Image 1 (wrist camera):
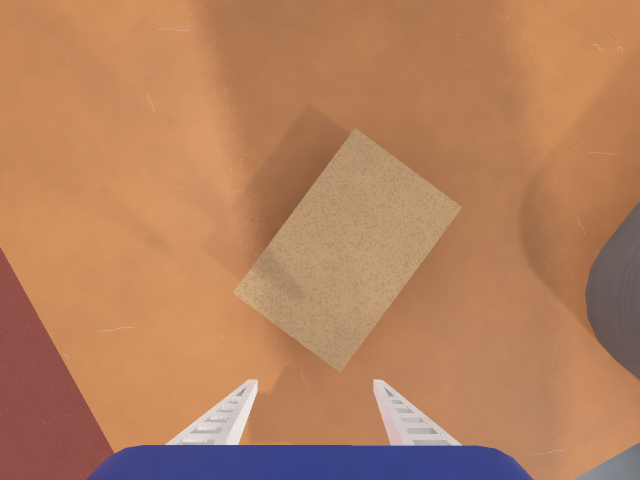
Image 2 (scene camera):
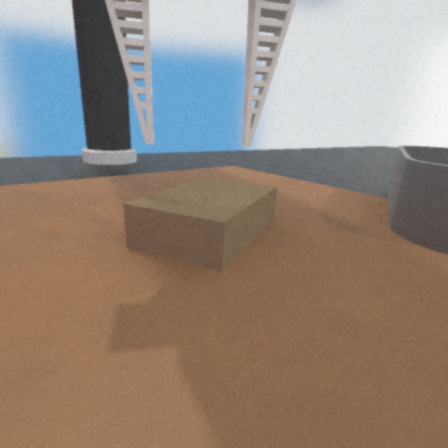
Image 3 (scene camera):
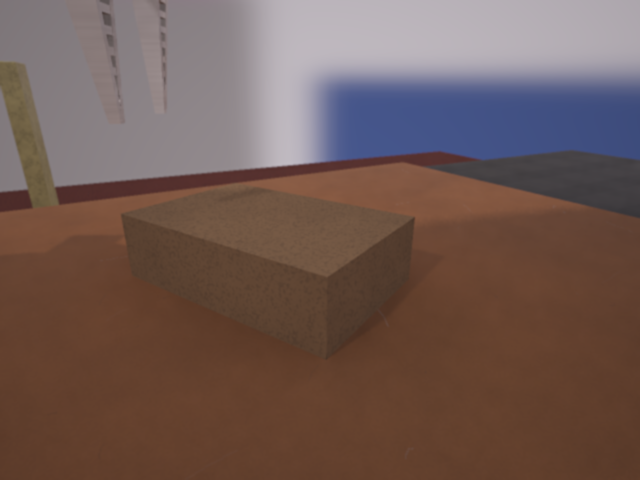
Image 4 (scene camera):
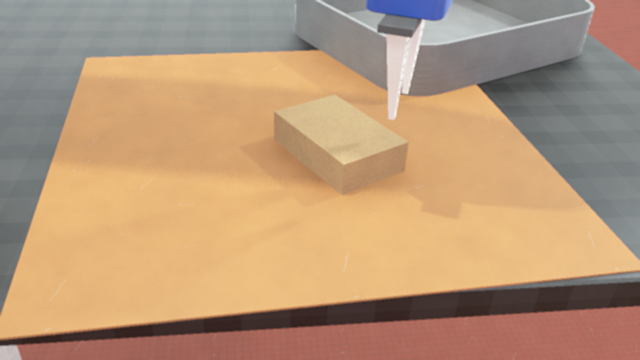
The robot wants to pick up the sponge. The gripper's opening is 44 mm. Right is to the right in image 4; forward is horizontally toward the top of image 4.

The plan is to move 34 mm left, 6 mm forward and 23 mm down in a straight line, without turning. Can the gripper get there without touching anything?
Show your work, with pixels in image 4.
Path of the gripper's tip: (398, 104) to (352, 125)
Height above the table: 65 mm to 43 mm
Nothing is in the way.
Answer: Yes
